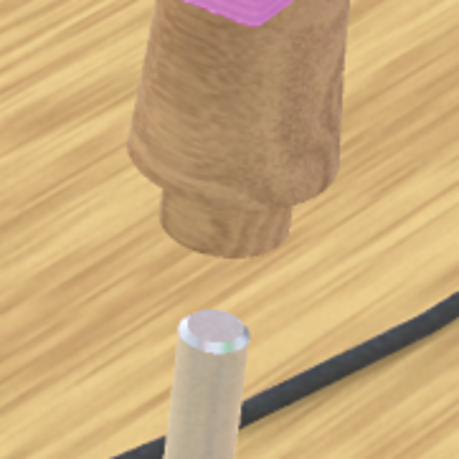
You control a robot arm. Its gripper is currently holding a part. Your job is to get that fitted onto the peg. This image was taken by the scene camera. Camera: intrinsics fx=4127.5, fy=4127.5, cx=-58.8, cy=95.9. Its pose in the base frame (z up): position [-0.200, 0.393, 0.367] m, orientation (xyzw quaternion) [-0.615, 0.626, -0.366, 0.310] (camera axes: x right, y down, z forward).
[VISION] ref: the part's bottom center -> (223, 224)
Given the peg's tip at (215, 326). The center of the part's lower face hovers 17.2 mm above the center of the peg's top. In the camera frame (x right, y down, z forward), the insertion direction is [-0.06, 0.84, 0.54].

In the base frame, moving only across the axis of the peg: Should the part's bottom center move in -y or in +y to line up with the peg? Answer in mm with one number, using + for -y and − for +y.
2
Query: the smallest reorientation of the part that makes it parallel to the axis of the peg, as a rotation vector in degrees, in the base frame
[-1, -2, 0]
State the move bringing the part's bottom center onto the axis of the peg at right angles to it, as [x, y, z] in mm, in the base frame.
[6.8, -1.6, 0.0]
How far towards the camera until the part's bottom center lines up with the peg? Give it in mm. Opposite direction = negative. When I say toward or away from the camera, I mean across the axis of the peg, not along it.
-7
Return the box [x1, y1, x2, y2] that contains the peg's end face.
[187, 309, 243, 342]
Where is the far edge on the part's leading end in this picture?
(228, 189)
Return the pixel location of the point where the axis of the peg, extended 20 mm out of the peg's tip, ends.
(235, 162)
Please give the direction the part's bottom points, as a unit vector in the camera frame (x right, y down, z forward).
[-0.07, 0.86, 0.51]
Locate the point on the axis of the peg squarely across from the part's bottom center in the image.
(232, 185)
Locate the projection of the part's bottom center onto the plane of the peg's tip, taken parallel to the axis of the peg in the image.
(206, 365)
